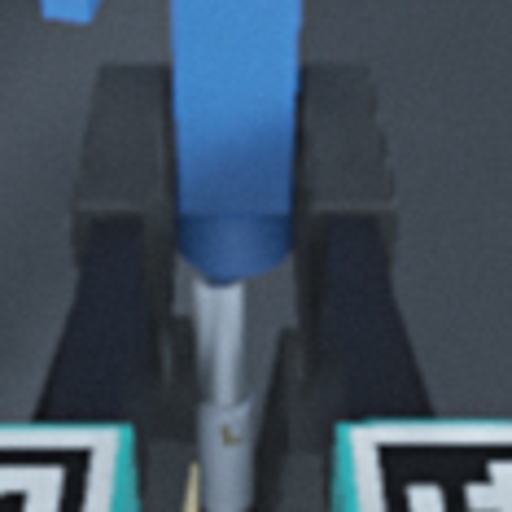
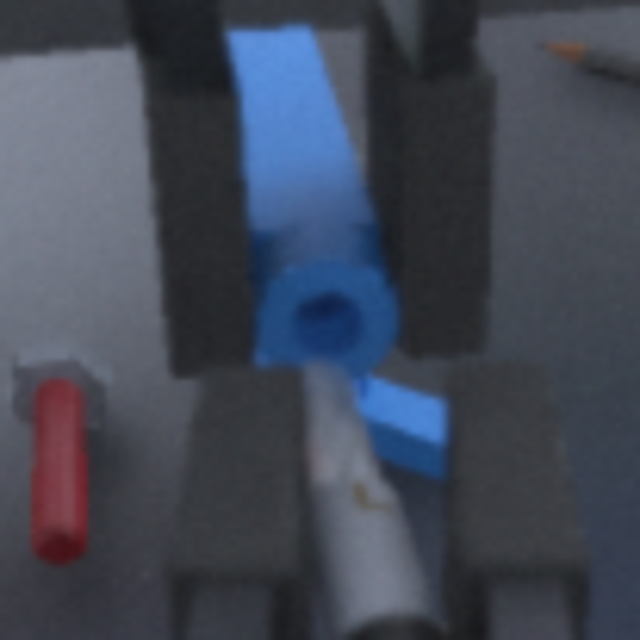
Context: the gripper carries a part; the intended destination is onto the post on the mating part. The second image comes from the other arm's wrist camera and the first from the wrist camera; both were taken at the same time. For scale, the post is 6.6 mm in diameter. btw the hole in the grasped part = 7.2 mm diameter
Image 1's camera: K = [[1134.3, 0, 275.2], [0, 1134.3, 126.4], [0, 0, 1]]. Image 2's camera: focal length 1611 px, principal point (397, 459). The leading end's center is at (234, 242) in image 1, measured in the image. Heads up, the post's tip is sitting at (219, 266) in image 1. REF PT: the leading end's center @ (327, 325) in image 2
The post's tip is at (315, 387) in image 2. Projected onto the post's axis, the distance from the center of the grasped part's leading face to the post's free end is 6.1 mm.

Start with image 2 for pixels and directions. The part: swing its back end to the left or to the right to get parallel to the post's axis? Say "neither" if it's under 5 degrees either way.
neither
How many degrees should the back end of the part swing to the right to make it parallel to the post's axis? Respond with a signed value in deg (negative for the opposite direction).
-1
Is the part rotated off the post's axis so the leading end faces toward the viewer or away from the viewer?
Away
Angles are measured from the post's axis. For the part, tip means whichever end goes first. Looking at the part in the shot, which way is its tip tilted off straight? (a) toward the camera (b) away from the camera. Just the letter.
b
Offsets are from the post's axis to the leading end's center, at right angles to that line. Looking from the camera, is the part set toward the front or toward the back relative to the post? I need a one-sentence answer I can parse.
It is set toward the front.
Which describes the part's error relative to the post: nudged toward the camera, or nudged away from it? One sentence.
It's nudged toward the camera.
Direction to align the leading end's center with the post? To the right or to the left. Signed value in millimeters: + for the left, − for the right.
3
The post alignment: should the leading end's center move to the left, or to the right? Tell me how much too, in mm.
Left, 3 mm
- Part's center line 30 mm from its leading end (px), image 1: (234, 22)
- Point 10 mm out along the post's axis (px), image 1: (217, 201)
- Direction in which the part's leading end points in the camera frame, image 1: [-0.02, 0.85, 0.53]
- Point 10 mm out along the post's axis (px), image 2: (302, 338)
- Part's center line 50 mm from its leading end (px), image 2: (275, 123)
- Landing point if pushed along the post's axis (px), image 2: (337, 355)
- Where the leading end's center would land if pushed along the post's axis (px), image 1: (235, 282)
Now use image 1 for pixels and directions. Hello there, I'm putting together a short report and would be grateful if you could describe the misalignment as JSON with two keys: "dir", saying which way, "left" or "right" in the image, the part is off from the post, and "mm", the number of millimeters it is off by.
{"dir": "right", "mm": 2}
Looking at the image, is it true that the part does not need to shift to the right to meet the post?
Yes
